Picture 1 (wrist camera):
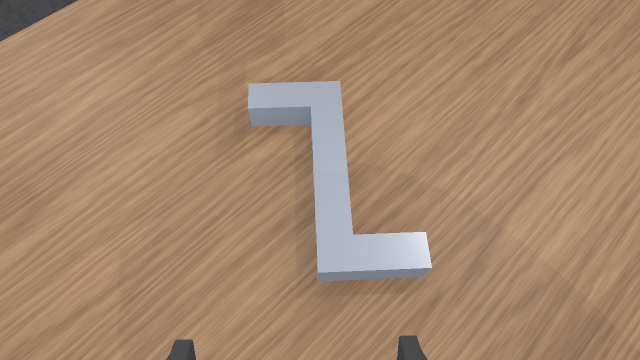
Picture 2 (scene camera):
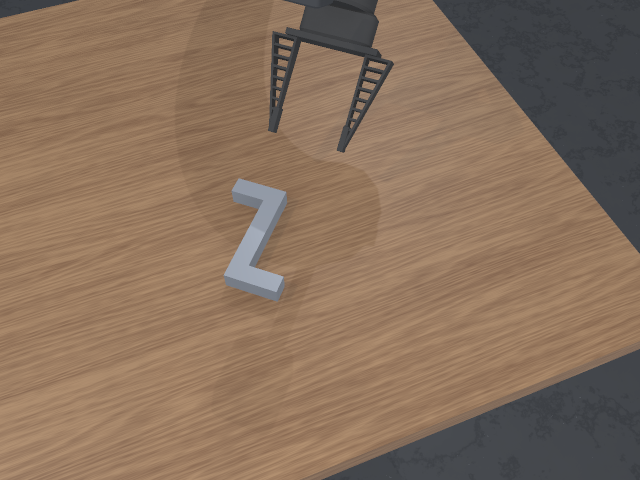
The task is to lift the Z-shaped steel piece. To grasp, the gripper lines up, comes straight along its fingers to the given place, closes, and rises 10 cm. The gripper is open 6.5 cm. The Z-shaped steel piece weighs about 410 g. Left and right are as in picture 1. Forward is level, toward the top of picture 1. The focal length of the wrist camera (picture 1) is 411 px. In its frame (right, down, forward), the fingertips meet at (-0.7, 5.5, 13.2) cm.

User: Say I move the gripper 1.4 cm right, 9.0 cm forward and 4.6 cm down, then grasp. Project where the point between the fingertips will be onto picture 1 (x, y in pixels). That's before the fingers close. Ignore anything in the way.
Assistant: (332, 169)

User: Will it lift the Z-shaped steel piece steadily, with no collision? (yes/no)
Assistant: yes

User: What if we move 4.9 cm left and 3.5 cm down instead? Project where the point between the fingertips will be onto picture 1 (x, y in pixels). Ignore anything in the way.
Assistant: (175, 356)

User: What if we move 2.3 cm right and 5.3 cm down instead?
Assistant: (355, 359)
